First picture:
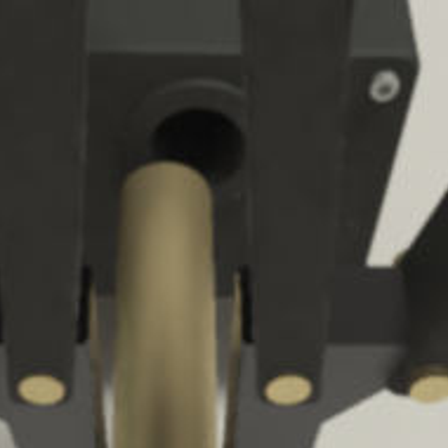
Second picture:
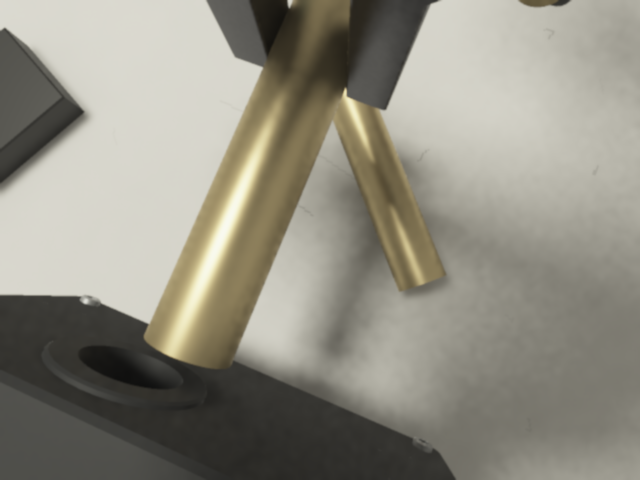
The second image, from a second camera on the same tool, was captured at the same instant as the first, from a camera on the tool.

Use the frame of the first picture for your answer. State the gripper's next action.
Shift the grasped rod 5.5 mm right and 7.0 mm to the near side. Then guide it straight in.
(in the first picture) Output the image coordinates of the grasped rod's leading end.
[165, 201]
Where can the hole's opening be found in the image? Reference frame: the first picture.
[196, 150]
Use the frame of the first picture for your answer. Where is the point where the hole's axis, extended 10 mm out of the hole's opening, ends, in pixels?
[197, 193]
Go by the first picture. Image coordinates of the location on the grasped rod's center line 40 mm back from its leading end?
[165, 387]
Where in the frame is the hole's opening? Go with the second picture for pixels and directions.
[132, 366]
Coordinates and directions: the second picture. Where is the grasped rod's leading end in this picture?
[188, 350]
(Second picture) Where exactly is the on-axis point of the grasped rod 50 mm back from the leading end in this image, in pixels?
[296, 99]
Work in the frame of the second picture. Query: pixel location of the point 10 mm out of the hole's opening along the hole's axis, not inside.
[159, 307]
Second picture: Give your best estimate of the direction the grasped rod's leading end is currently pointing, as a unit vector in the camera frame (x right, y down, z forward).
[-0.37, 0.92, -0.11]
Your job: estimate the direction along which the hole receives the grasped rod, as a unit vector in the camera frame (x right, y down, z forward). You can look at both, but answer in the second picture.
[-0.37, 0.92, -0.11]
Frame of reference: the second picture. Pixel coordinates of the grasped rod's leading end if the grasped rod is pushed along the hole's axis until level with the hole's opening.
[179, 371]
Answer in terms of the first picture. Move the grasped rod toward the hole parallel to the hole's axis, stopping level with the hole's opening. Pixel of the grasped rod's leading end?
[165, 185]
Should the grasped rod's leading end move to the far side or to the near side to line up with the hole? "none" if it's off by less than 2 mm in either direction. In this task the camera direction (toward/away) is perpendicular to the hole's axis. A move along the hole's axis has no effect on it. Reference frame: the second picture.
Near side
